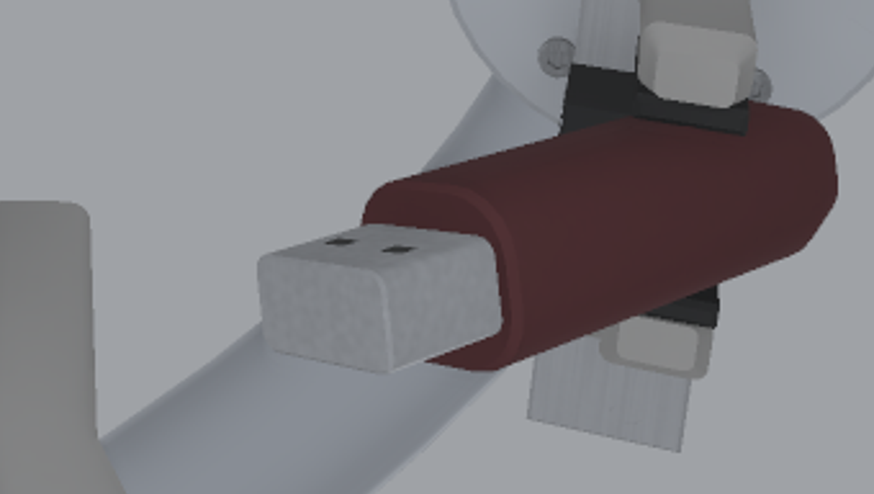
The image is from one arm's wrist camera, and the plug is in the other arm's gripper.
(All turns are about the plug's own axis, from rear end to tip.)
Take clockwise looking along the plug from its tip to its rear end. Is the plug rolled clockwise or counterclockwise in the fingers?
Counterclockwise
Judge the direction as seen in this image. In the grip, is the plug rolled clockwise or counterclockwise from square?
Counterclockwise
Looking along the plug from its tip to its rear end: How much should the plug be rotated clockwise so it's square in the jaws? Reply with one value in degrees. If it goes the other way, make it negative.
+16.7
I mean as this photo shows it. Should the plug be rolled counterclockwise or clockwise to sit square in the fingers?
Clockwise
